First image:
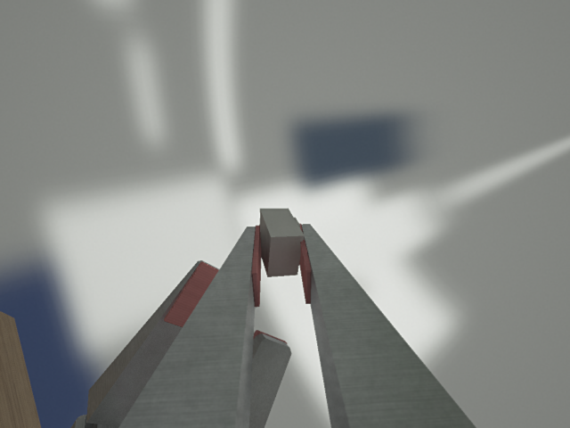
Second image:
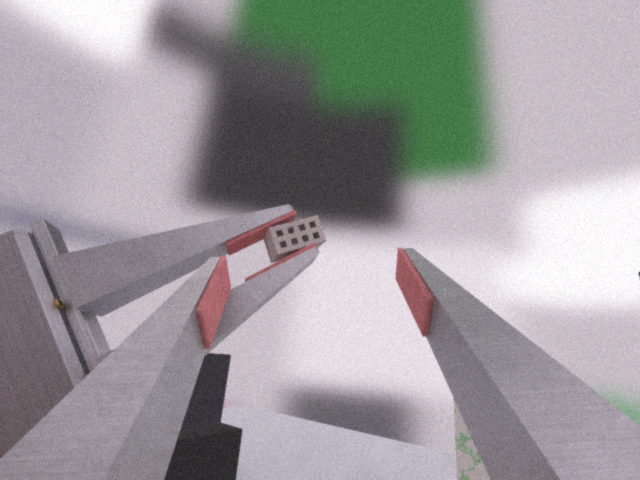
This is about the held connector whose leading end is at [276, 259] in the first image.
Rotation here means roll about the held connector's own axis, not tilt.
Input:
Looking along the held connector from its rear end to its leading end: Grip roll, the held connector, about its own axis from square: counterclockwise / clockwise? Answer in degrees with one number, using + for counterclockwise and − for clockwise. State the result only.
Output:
+11
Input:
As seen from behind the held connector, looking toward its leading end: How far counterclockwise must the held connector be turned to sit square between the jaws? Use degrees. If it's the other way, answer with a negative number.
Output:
-11
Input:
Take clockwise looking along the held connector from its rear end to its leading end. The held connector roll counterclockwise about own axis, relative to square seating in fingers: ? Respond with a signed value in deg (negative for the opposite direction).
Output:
+11
